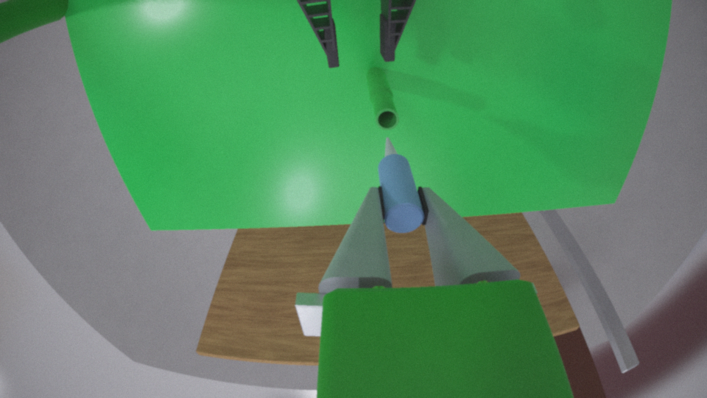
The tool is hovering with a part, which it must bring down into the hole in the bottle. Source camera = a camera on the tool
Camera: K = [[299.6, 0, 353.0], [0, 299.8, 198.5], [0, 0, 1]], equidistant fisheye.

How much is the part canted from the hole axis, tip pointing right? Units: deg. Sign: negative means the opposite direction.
-0.1
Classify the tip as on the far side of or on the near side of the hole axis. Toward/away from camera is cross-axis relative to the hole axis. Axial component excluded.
far side
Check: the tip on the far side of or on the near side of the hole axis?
far side
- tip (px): [387, 138]
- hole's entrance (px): [387, 119]
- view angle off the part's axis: 27.2°
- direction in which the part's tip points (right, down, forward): [0.00, -0.62, 0.79]
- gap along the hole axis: 0.0082 m
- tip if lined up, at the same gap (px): [388, 124]
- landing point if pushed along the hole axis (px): [386, 133]
